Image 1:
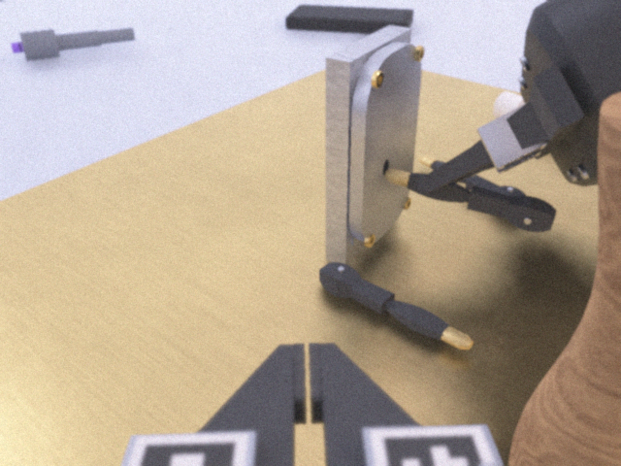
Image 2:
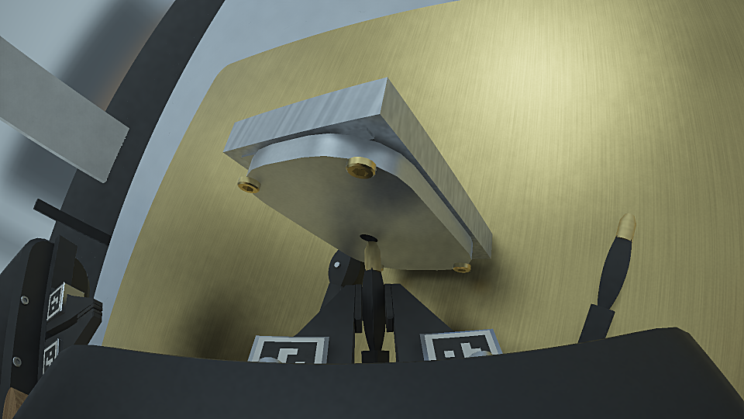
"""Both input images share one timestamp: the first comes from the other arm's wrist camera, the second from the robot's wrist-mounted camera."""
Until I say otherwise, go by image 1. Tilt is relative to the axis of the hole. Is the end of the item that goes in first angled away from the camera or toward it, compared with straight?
toward
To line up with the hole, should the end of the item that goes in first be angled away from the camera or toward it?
away
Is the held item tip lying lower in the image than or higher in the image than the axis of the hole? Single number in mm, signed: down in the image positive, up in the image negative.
+2
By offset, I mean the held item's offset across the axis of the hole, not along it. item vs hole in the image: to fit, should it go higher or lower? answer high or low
high
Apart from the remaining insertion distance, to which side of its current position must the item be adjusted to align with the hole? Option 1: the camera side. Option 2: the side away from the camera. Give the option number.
1
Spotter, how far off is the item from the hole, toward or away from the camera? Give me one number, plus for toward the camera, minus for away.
-1 mm
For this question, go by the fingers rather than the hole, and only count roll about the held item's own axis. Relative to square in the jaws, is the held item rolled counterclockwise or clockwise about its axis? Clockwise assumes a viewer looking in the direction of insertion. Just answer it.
counterclockwise
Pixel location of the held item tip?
(386, 174)
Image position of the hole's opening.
(385, 167)
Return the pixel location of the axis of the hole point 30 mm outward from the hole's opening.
(463, 188)
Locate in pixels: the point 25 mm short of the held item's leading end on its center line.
(452, 192)
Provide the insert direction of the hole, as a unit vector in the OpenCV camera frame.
[-0.83, -0.29, 0.47]
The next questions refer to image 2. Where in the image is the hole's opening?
(368, 238)
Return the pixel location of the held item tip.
(372, 242)
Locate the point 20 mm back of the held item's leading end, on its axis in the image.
(374, 310)
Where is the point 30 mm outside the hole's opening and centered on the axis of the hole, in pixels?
(349, 341)
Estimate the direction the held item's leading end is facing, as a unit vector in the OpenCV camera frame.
[-0.03, -0.92, 0.40]
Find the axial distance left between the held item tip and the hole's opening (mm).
0
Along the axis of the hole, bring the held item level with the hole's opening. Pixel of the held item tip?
(372, 241)
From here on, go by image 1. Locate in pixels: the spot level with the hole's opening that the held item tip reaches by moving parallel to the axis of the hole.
(385, 173)
